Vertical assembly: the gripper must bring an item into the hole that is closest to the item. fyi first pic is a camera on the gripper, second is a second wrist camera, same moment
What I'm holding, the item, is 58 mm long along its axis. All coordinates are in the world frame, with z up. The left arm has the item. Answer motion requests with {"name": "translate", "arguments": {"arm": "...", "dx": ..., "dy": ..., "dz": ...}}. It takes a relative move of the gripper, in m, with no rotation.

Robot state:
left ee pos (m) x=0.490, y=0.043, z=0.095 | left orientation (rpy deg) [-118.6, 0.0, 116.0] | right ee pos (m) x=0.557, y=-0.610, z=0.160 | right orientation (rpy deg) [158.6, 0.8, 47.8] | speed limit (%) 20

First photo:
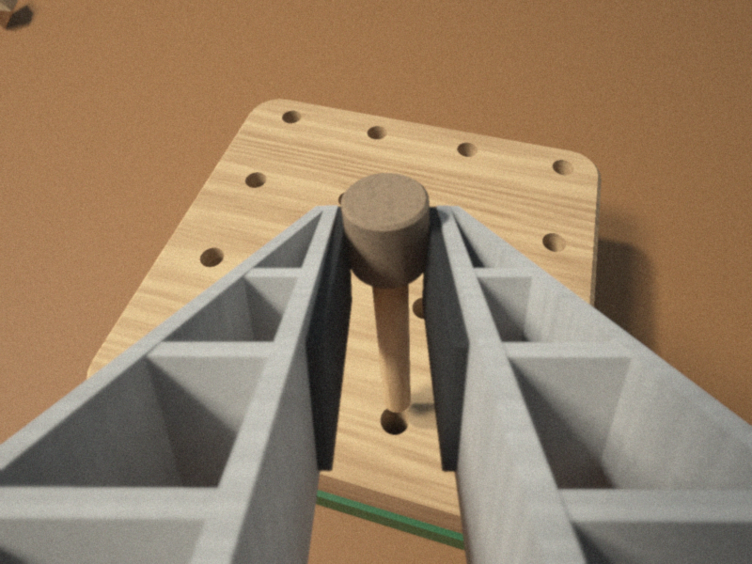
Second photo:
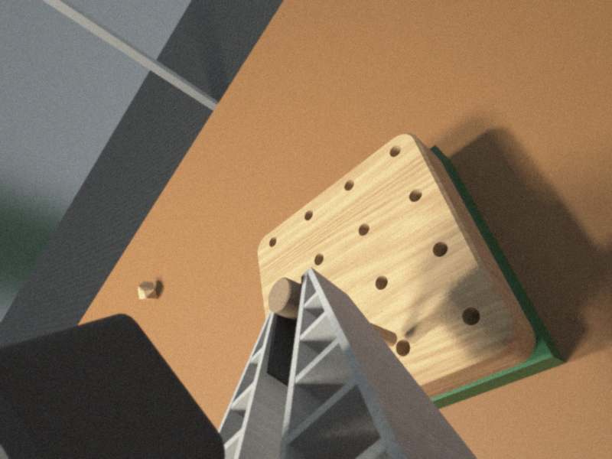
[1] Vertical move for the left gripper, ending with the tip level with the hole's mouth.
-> {"name": "translate", "arguments": {"arm": "left", "dx": 0.000, "dy": 0.000, "dz": -0.007}}
